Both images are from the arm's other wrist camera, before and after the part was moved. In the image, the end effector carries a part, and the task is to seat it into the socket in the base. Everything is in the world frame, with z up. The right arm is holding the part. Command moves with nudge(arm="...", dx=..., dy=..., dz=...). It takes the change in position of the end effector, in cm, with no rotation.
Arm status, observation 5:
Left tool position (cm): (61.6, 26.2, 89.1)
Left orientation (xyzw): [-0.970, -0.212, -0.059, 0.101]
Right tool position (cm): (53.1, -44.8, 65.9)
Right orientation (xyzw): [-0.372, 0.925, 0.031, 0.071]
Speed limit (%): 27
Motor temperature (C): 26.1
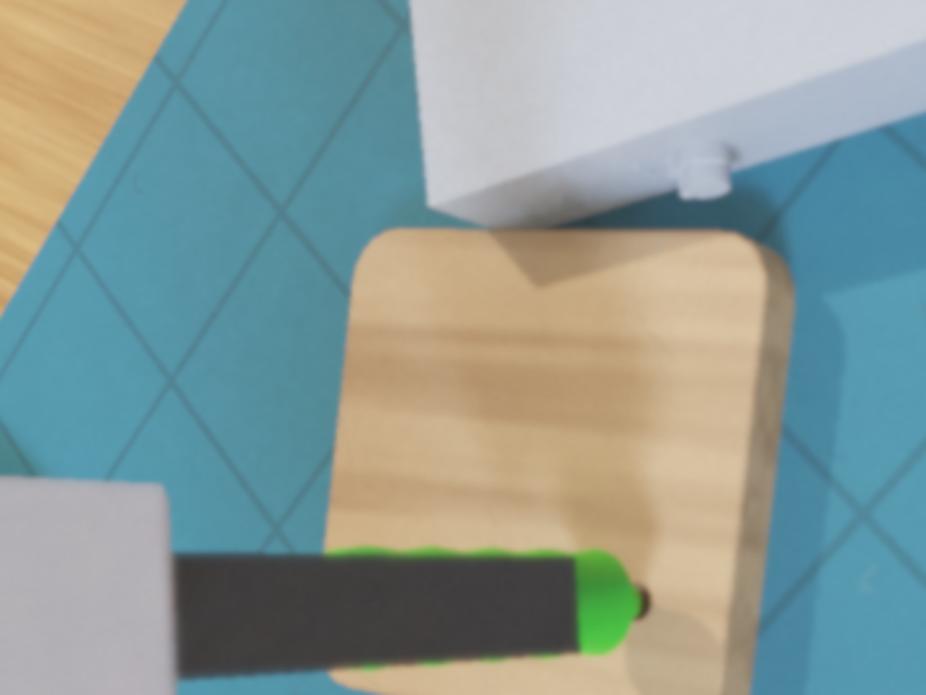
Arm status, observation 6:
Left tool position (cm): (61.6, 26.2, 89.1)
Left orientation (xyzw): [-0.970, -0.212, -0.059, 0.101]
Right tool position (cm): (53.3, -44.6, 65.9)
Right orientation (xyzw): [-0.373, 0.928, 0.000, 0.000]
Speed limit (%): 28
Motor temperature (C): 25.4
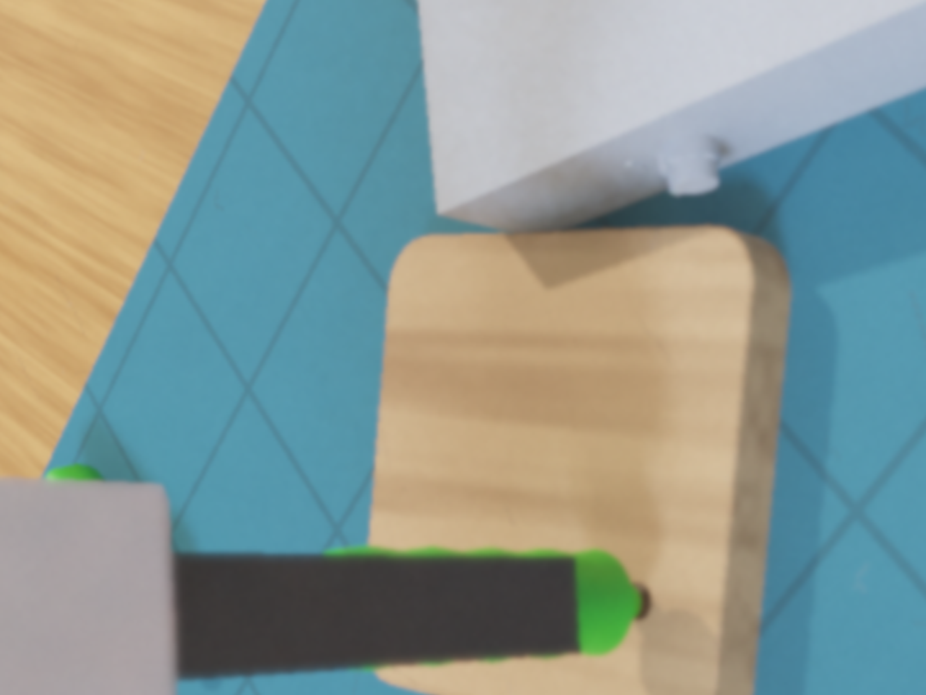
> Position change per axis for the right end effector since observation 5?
(0.2, 0.2, 0.0)
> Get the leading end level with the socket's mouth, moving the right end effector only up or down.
nudge(arm="right", dx=0.0, dy=0.0, dz=-0.2)
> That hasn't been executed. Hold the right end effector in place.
nudge(arm="right", dx=0.0, dy=0.0, dz=0.0)
